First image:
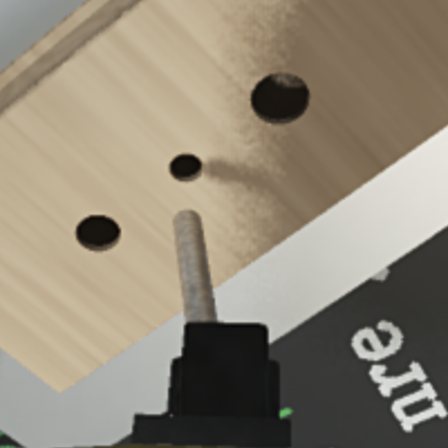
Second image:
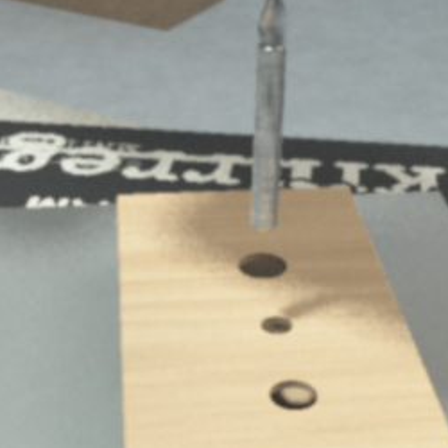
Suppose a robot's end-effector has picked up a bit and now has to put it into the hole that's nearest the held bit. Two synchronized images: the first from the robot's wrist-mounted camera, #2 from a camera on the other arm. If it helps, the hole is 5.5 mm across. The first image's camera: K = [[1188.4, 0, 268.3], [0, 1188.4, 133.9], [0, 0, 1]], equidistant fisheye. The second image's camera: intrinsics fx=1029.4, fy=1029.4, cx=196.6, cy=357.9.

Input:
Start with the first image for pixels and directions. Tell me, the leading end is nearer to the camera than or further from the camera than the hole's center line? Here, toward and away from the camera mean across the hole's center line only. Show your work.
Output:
The first image: leading end at [186, 220], hole at [186, 168]
The second image: leading end at [263, 226], hole at [276, 324]
Let g be the gap along the axis, d the offset away from the first image's camera, and s the offset to the right in the first image
s ≈ -0.3 mm
In the first image it looks 7.5 mm out along the axis: 0.55 g + 0.84 d = 7.5
In the second image it looks 15.8 mm out along the axis: 0.82 g - 0.27 d + 0.5 s = 15.8
Solving: g = 18.4 mm, d = -3.1 mm
Answer: Nearer

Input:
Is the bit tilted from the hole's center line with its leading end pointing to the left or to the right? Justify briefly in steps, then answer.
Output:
Leading end at [186, 220]
20 mm back along its center line: [199, 305]
If it were straight, that would be at [192, 308]
The difference has a component of 7.3 px to the right
At about 7.58 px/mm, that's 7.3 / 7.58 = 1.0 mm
Its back end leans asin(1.0 / 20) = 3° that way, so its leading end points to the left
Answer: Left

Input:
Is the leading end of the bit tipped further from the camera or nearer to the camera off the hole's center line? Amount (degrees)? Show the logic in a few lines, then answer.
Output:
Leading end at [186, 220]
20 mm back along its center line: [199, 305]
If it were straight, that would be at [192, 308]
The difference has a component of 2.6 px nearer to the camera
At about 5.79 px/mm, that's 2.6 / 5.79 = 0.4 mm
Its back end leans asin(0.4 / 20) = 1° that way, so its leading end points further from the camera
Answer: 1° further

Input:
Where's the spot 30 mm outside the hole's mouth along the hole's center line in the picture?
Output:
[192, 286]

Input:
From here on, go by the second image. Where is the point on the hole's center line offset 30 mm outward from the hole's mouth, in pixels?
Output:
[285, 164]

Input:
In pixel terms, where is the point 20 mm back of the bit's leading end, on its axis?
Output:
[269, 106]

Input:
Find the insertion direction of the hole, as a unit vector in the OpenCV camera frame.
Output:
[0.00, 0.80, 0.60]

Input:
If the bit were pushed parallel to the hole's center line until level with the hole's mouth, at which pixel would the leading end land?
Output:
[260, 319]

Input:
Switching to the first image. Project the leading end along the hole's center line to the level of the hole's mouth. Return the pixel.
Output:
[183, 152]
